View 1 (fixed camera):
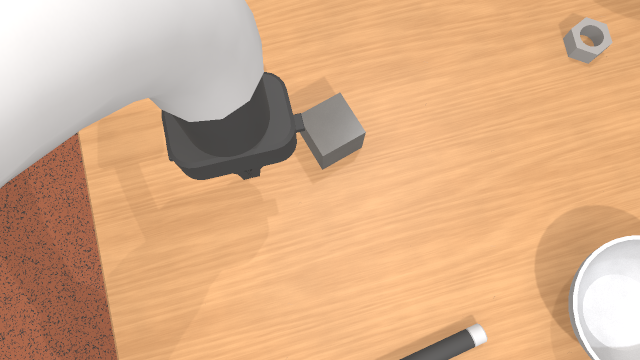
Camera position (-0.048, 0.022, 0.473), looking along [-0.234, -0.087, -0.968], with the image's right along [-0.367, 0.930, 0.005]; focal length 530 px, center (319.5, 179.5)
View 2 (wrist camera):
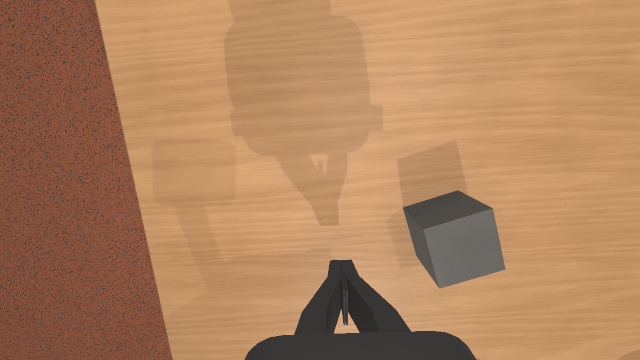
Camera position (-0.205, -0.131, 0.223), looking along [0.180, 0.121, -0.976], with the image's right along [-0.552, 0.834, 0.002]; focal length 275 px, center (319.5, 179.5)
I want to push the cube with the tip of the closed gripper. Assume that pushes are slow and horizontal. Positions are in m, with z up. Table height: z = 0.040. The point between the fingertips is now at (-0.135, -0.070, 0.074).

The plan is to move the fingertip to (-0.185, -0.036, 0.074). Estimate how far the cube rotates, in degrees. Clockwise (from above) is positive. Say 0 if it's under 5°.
18
